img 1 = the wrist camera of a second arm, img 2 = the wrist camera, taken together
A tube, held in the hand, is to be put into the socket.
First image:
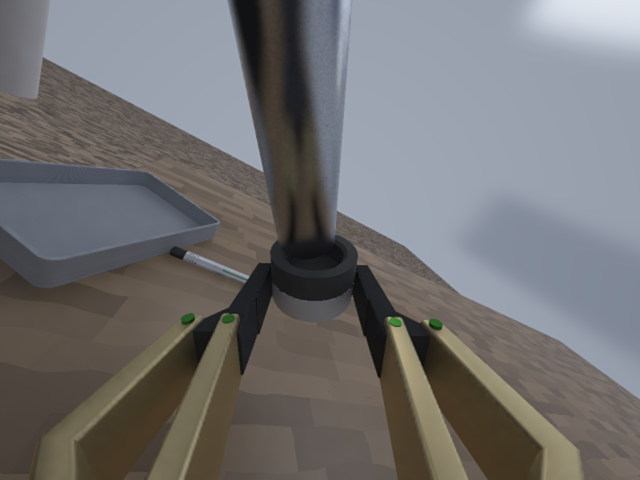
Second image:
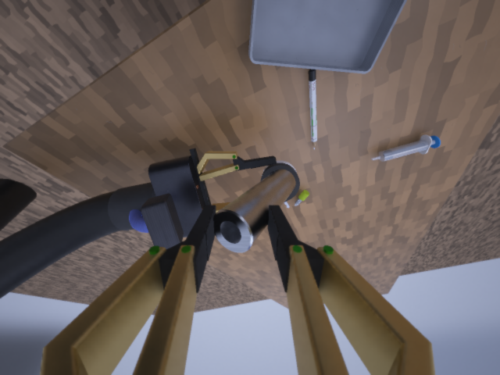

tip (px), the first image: [306, 236]
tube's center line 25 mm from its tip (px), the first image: [304, 203]
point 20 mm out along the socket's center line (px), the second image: [280, 189]
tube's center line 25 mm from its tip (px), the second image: [275, 188]
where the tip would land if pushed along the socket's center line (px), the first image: [306, 246]
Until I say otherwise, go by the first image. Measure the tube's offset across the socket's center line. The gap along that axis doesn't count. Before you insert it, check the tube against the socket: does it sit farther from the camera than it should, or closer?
Farther
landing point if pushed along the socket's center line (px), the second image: [281, 180]
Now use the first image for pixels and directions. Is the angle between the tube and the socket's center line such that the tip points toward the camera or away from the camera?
away
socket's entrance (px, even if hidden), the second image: [279, 184]
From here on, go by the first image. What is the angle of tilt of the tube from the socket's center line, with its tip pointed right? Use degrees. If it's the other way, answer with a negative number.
+3.4
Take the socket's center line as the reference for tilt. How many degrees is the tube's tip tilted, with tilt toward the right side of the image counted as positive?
3.4°
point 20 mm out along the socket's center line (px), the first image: [315, 218]
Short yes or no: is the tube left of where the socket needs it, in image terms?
Yes
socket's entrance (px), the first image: [314, 250]
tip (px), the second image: [282, 182]
